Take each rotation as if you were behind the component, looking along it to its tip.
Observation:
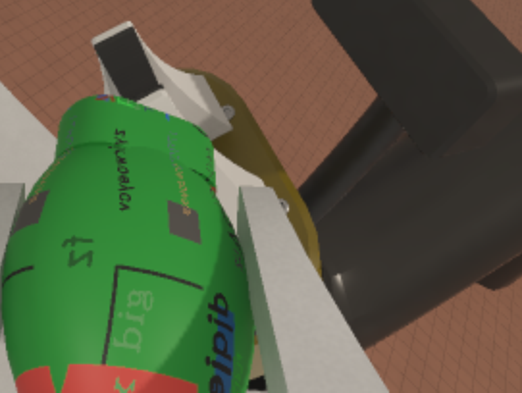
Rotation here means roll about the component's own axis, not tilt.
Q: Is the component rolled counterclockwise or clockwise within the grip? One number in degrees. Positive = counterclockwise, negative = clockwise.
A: -27
